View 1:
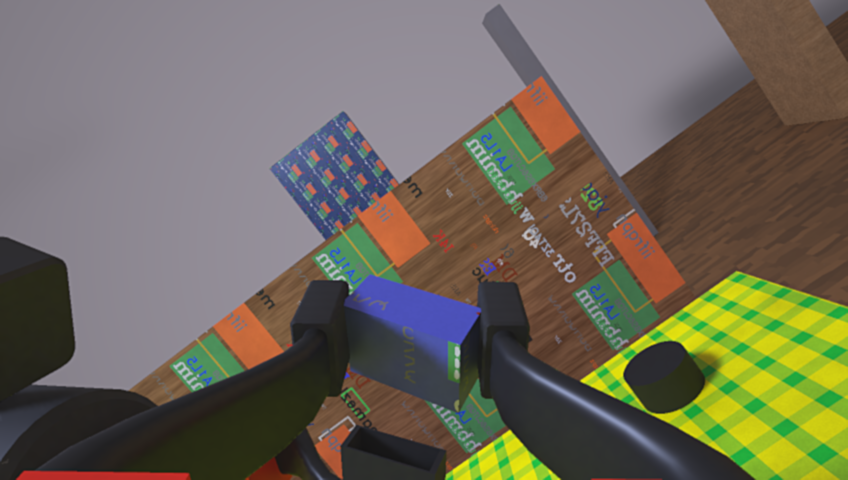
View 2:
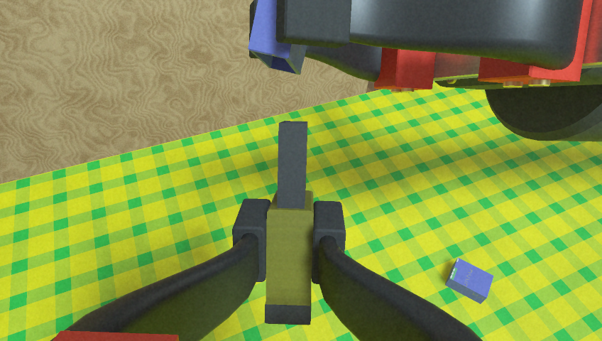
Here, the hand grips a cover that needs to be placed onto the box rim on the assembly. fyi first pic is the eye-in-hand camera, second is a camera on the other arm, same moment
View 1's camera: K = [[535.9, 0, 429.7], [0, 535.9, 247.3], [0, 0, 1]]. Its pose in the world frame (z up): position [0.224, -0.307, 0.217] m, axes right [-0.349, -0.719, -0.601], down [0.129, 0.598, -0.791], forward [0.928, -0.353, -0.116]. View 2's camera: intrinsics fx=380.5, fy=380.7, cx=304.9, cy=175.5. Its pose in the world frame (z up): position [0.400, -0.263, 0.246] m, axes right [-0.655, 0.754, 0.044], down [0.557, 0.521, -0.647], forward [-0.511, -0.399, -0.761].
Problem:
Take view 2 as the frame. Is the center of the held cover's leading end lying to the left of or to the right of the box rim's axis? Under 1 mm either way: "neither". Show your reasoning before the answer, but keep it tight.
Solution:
Leading end at [276, 63], box rim at [294, 122]
Gap along the axis ≈ 16.0 mm
Pushed straight on, it lands at [276, 121]
Its miss has a component of 18.6 px to the left
Scale that way ≈ 3.51 px/mm
Offset = 18.6 / 3.51 = 5.3 mm
Answer: left

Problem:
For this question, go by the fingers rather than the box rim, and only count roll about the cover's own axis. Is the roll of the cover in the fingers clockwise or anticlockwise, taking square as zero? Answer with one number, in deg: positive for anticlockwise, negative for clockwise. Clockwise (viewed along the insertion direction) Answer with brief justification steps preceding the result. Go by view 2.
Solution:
Across its leading end, its midline runs from [259, 59] to [295, 67]
Square in the fingers, that would run from [259, 58] to [294, 69]
So it's rolled about 26° clockwise
Answer: -26

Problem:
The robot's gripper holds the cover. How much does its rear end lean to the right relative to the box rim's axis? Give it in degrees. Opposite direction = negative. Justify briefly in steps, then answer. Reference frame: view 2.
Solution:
Leading end at [276, 63]
10 mm back along its center line: [284, 27]
If it were straight, that would be at [277, 26]
The difference has a component of 7.4 px to the right
At about 3.61 px/mm, that's 7.4 / 3.61 = 2.0 mm
Its rear end leans asin(2.0 / 10) = 12° that way, so its leading end points to the left
Answer: 12

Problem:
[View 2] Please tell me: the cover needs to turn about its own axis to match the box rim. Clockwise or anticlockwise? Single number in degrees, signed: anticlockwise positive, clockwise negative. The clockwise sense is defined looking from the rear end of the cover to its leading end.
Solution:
6

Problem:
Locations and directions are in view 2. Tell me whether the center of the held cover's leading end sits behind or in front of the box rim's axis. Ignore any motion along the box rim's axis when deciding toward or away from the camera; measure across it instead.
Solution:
behind

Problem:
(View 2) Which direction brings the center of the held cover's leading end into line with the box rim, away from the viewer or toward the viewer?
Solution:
toward

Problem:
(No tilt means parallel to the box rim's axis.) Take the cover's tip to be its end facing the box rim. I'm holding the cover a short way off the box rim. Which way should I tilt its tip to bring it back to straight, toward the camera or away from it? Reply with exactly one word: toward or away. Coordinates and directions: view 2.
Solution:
away

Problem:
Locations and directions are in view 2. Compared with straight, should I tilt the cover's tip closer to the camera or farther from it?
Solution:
Farther from the camera.
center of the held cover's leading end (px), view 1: [414, 374]
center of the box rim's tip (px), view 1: [393, 448]
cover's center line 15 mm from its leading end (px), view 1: [411, 321]
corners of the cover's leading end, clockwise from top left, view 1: [376, 340], [479, 377], [458, 414], [350, 372]
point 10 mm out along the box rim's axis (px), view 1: [392, 410]
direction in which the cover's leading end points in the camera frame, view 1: [0.02, 0.82, 0.57]
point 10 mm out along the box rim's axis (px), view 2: [295, 85]
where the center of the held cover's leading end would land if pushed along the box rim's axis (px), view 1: [414, 434]

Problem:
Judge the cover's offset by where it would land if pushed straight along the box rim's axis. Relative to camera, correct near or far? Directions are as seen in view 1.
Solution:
Near

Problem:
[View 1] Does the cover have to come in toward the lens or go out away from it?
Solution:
in
